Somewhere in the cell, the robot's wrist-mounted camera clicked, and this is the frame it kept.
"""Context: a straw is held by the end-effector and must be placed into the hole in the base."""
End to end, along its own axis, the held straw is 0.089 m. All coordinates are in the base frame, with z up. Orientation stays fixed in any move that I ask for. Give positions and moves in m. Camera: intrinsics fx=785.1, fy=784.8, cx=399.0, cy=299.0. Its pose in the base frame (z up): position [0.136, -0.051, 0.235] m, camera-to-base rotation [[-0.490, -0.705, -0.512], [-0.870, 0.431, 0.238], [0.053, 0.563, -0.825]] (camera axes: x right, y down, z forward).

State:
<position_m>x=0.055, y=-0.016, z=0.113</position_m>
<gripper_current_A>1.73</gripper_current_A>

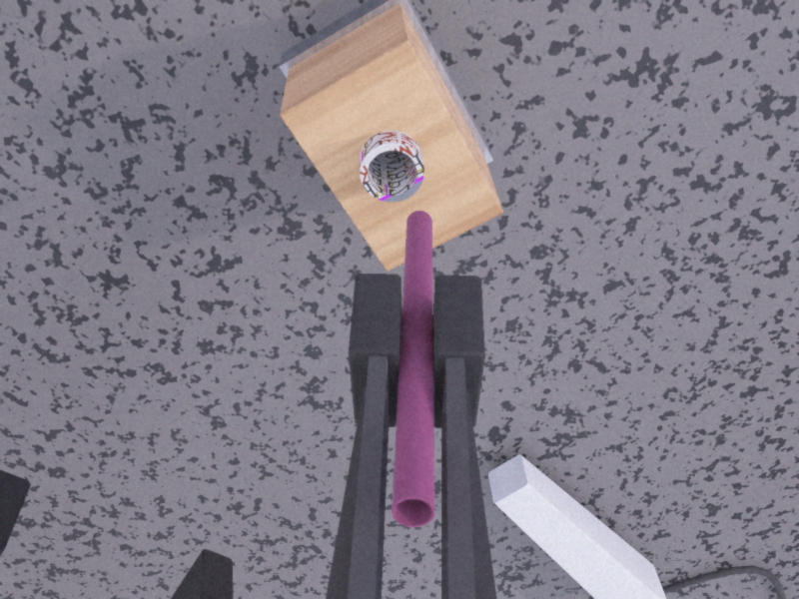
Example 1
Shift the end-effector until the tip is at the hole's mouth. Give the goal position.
x=0.062, y=-0.013, z=0.096
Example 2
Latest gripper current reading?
1.73 A
